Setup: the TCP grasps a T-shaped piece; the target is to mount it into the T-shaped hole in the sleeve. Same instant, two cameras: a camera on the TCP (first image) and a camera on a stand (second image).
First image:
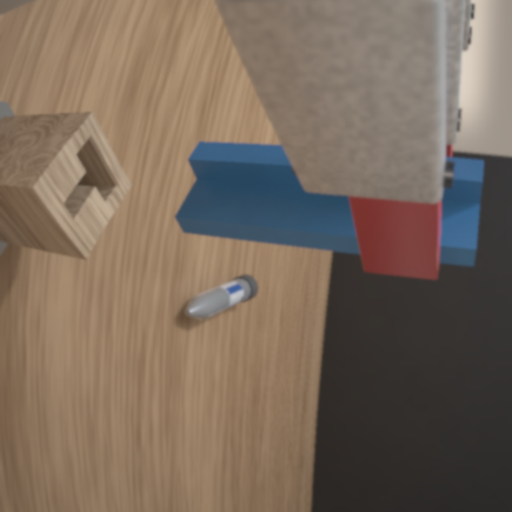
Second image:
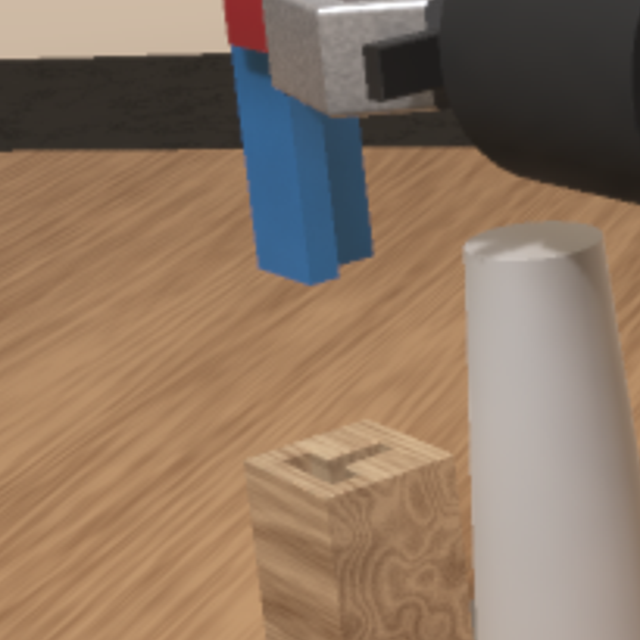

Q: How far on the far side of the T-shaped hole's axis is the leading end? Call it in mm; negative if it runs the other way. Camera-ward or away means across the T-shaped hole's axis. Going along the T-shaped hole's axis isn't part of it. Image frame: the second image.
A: 0.0
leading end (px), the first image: (195, 195)
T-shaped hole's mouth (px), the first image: (87, 186)
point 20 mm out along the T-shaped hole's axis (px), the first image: (123, 189)
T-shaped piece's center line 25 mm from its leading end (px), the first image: (261, 201)
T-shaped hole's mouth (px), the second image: (347, 456)
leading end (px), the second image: (325, 265)
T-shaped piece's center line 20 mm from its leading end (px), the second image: (316, 190)
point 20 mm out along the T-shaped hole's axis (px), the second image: (339, 384)
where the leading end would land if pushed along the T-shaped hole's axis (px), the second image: (347, 456)
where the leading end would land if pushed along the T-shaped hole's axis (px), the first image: (87, 186)
